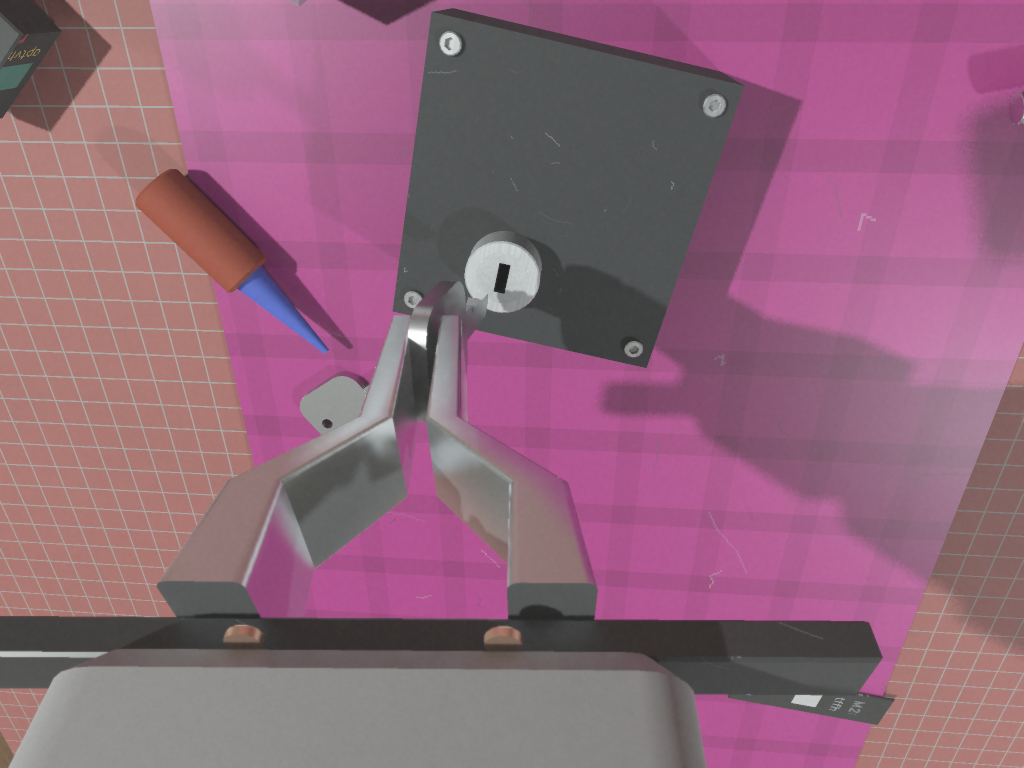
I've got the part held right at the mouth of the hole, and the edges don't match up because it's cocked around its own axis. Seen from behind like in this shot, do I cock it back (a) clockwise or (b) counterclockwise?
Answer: a
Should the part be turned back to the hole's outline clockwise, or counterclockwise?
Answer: clockwise
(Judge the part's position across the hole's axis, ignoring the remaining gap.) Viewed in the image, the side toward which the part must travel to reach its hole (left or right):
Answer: Right
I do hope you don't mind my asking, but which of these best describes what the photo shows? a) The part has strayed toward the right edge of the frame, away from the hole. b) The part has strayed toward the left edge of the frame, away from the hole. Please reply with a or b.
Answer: b
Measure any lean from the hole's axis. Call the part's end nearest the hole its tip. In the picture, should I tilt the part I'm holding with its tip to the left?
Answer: Yes
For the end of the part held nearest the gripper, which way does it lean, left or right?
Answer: left
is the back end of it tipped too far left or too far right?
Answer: left
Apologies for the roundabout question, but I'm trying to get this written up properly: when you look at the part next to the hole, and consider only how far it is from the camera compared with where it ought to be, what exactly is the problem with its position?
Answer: It's too far from the camera
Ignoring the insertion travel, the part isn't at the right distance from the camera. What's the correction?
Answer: Bring it closer to the camera.
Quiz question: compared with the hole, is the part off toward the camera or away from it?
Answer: Away from it
